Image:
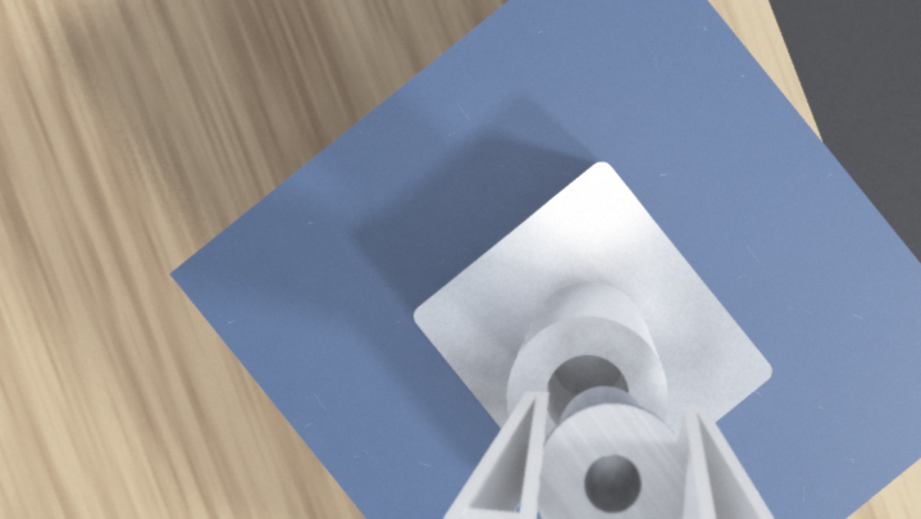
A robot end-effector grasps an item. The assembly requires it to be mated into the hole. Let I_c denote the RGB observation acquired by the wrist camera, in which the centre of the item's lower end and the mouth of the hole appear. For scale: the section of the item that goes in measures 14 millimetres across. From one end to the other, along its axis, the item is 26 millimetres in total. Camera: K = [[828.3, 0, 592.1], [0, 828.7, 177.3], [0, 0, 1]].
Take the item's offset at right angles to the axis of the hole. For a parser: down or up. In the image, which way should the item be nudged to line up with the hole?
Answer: up

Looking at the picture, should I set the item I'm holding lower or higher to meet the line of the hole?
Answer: higher

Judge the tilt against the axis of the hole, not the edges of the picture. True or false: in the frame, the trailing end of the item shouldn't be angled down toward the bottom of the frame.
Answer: False

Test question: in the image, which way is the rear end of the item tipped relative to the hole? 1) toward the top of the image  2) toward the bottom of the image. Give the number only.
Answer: 1

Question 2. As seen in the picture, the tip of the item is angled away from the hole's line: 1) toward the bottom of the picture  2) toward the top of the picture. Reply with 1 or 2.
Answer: 1

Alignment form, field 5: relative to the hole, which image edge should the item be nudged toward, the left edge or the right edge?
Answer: Left edge

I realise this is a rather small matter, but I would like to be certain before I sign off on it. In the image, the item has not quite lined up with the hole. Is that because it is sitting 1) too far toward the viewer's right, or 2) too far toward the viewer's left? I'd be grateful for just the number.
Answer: 1
